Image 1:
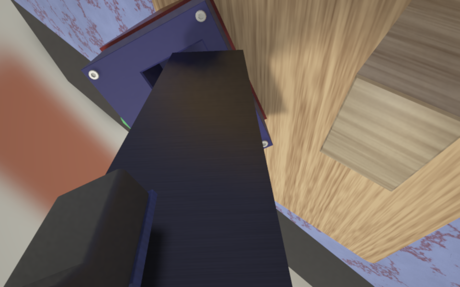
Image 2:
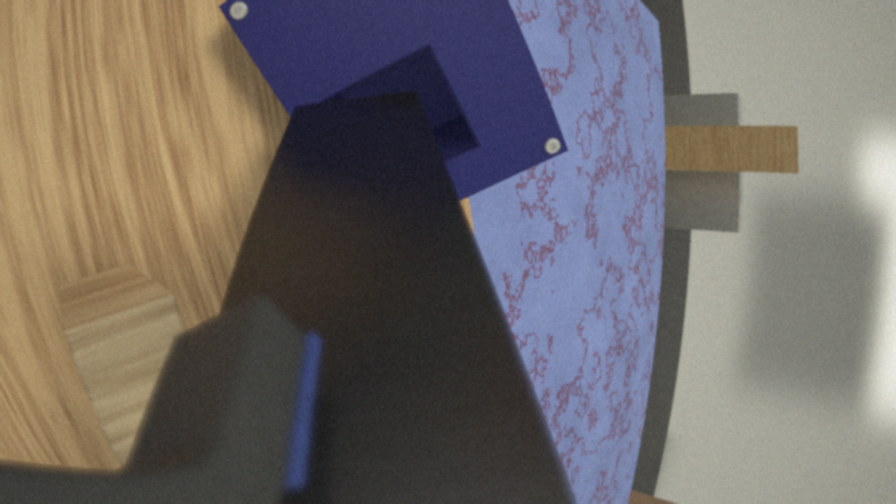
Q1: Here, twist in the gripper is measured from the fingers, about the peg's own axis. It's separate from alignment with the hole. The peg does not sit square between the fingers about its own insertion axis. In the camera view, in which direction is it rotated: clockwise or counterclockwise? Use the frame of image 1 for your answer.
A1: Clockwise
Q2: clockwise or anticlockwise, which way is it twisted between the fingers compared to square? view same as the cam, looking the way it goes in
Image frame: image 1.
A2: clockwise
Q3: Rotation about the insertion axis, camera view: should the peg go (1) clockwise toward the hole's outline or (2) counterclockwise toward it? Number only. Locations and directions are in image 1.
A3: 2
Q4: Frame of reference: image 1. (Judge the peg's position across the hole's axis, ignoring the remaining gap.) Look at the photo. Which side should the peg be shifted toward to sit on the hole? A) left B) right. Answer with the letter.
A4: A
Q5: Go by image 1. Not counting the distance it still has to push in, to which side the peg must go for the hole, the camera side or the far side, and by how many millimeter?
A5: To the far side, 7.2 mm.
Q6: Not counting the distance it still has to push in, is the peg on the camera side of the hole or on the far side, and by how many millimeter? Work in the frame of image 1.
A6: On the camera side, 7.2 mm.
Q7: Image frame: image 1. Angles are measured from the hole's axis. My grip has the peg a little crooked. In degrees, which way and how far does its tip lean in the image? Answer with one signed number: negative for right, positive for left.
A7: -3°
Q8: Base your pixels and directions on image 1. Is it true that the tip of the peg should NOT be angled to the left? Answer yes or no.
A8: no
